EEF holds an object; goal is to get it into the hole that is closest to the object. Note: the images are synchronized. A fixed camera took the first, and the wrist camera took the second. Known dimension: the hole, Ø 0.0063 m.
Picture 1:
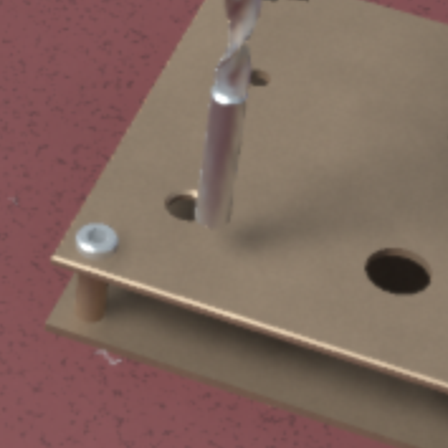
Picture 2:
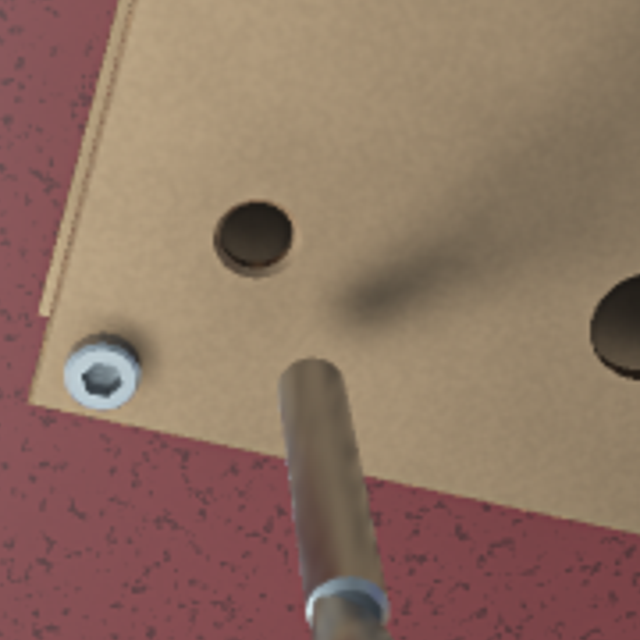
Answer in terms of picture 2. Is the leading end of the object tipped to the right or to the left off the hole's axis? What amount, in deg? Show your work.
Leading end at [310, 383]
20 mm back along its center line: [338, 550]
If it were straight, that would be at [338, 550]
The difference has a component of 0.0 px to the left
At about 14.25 px/mm, that's 0.0 / 14.25 = 0.0 mm
Its rear end leans asin(0.0 / 20) = 0° that way
So: 0°
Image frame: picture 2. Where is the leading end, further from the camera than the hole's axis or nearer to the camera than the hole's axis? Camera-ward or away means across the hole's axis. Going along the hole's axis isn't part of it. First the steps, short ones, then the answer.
Picture 2: leading end at [310, 383], hole at [257, 239]
Picture 1: leading end at [212, 218], hole at [187, 205]
Let g be the gap along the axis, d the offset away from picture 2's camera, and s the offset to the right in picture 2
s ≈ 2.6 mm
In picture 2 it looks 12.0 mm out along the axis: 0.49 g + 0.87 d - 0.02 s = 12.0
In picture 1 it looks -1.7 mm out along the axis: 0.74 g - 0.67 d + 0.09 s = -1.7
Solving: g = 6.6 mm, d = 10.1 mm
So: Further
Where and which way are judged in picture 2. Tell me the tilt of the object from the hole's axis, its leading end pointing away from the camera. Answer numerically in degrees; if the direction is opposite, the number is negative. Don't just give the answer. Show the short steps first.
Leading end at [310, 383]
20 mm back along its center line: [338, 550]
If it were straight, that would be at [338, 550]
The difference has a component of 0.0 px nearer to the camera
At about 11.95 px/mm, that's 0.0 / 11.95 = 0.0 mm
Its rear end leans asin(0.0 / 20) = 0° that way
So: 0
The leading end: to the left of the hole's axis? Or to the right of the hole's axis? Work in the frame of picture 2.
Right
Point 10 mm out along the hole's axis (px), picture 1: [194, 158]
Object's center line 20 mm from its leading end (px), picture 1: [225, 121]
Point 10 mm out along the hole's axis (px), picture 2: [265, 302]
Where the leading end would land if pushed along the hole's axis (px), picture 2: [303, 339]
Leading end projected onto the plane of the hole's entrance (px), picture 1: [207, 249]
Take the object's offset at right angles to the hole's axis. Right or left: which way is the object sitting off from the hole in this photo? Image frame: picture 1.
right
